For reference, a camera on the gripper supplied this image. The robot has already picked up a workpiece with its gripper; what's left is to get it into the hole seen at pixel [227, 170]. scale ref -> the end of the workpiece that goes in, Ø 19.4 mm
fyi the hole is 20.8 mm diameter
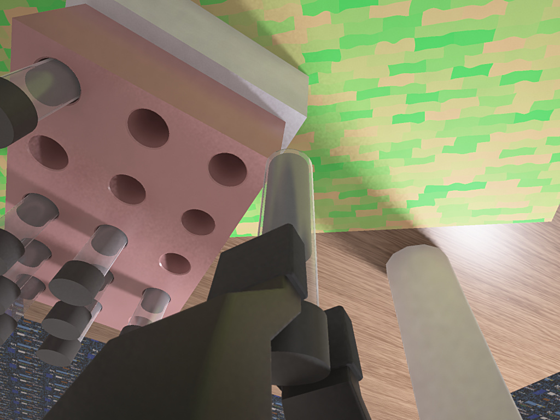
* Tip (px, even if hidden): (288, 166)
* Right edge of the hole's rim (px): (246, 176)
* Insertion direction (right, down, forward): [0.08, -0.61, 0.79]
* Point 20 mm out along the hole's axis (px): (218, 192)
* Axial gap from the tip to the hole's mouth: 28.8 mm
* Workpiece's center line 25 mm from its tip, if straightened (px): (284, 202)
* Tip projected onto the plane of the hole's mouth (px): (292, 136)
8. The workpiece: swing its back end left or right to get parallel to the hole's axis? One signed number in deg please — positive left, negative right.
+4.6
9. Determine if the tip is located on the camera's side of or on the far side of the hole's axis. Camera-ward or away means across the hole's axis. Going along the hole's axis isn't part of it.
Camera's side
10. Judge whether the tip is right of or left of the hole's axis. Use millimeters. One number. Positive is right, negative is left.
+26.8
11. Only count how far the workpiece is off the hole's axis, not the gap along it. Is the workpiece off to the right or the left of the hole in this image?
The right
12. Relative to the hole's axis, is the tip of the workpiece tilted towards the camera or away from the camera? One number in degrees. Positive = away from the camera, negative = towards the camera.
-6.8
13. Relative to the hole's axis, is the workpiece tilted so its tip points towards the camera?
Yes
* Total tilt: 8.2°
